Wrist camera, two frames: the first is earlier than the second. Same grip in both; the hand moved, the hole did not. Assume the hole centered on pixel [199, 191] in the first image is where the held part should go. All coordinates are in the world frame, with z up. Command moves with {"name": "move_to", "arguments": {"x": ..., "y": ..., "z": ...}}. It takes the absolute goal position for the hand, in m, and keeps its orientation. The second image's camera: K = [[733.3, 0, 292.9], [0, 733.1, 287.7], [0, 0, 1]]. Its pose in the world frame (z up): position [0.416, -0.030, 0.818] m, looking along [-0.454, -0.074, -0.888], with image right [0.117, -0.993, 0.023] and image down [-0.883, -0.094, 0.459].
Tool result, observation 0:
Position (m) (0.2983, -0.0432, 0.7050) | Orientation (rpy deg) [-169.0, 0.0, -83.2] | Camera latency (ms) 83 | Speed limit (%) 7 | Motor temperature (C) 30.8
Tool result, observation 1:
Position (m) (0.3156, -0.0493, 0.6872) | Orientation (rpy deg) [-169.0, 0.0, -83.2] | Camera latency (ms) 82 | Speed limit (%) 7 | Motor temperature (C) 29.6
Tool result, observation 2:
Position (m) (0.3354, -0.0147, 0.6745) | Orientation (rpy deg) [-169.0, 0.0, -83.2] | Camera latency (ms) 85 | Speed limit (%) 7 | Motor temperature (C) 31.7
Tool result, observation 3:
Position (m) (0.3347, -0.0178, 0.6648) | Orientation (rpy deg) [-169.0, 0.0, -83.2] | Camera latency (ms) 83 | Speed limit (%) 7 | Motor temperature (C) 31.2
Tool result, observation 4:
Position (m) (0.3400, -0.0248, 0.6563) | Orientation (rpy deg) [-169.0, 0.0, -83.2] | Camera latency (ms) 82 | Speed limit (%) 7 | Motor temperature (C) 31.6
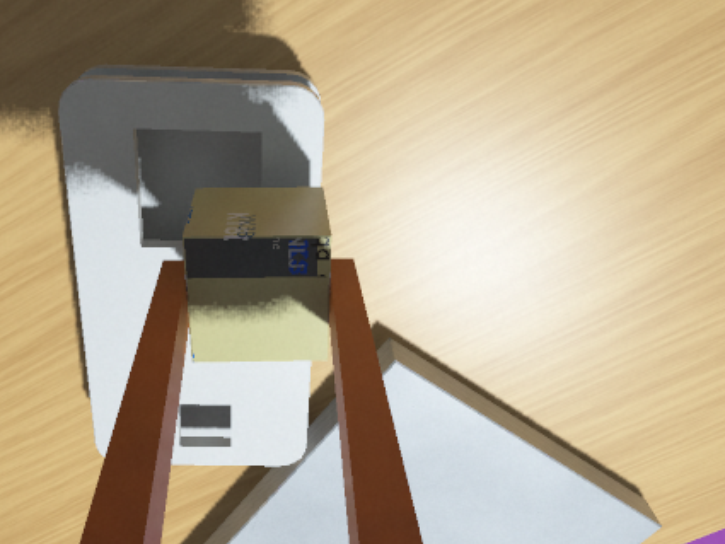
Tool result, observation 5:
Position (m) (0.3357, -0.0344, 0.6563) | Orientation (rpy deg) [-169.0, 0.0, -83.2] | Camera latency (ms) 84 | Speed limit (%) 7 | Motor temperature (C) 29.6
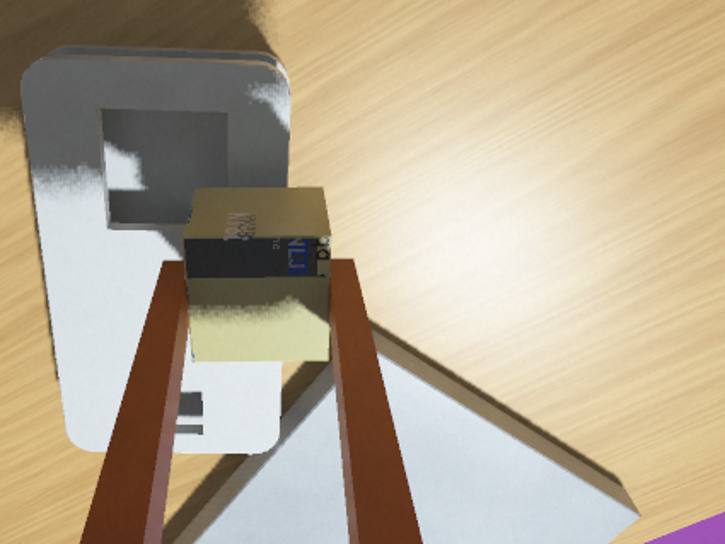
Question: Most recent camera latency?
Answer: 84 ms
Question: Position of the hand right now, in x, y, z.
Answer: (0.3357, -0.0344, 0.6563)
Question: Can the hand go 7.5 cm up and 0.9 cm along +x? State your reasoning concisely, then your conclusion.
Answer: Now at (0.3357, -0.0344, 0.6563)
Move by (0.0090, 0.0000, 0.0750)
x: 0.3357 + 0.0090 = 0.3447
y: -0.0344 + 0.0000 = -0.0344
z: 0.6563 + 0.0750 = 0.7313
Answer: {"name": "move_to", "arguments": {"x": 0.3447, "y": -0.0344, "z": 0.7313}}
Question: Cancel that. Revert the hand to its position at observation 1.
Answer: {"name": "move_to", "arguments": {"x": 0.3156, "y": -0.0493, "z": 0.6872}}
